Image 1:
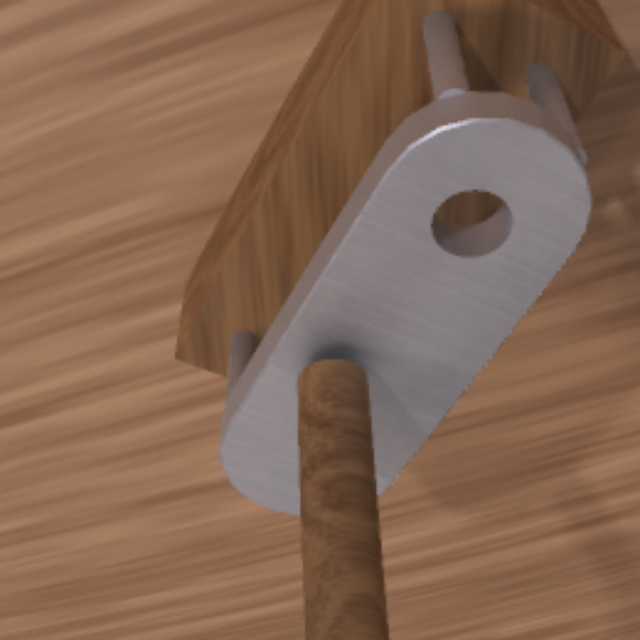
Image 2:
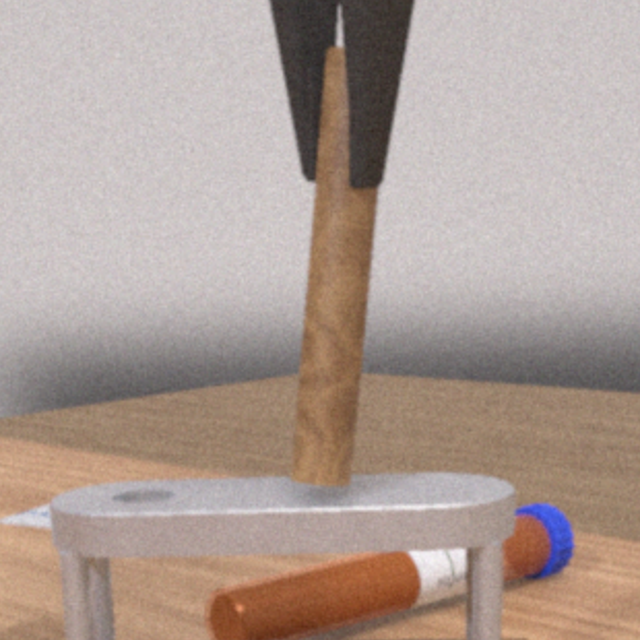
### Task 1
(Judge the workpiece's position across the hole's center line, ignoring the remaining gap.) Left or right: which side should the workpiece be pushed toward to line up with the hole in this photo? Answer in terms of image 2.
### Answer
left
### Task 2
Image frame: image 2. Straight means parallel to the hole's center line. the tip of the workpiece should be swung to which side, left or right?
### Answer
right
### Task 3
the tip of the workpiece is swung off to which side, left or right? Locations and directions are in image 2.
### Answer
left
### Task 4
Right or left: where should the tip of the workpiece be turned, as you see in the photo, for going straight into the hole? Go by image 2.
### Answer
right
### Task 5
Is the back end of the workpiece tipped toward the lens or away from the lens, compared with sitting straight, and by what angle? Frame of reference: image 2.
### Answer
Away from the lens, 4.2°
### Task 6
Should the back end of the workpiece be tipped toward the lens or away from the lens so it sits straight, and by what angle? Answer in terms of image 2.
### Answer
Toward the lens, 4.2°
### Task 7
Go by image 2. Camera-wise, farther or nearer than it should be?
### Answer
Nearer
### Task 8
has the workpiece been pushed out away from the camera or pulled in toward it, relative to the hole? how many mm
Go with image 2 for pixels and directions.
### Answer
pulled in toward the camera, 8.6 mm
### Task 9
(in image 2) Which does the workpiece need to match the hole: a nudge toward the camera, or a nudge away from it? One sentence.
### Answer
It needs a nudge away from the camera.
